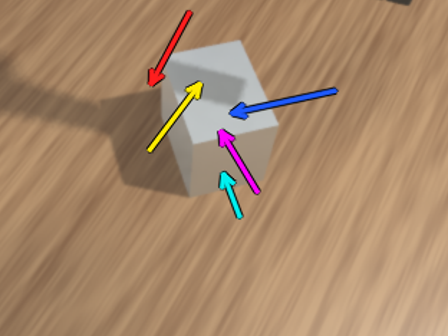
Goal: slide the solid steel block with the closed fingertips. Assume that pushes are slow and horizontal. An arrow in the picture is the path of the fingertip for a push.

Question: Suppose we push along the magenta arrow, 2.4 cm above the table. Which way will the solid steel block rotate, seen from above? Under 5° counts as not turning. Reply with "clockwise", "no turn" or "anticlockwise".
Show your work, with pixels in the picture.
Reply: The push goes from (257, 191) to (221, 132).
In the picture, it goes mostly up.
The center of mass is at (214, 120).
The push's line passes through the center of mass.
Pushing up, through the center of mass, slides it with almost no turn.
Answer: no turn
